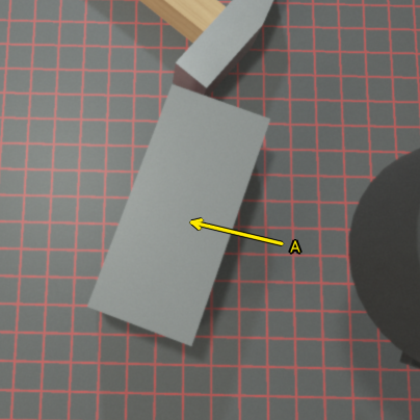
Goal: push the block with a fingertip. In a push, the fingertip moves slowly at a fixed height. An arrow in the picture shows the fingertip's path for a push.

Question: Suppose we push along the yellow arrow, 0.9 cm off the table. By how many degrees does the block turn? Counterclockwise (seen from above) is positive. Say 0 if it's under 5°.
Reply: 0
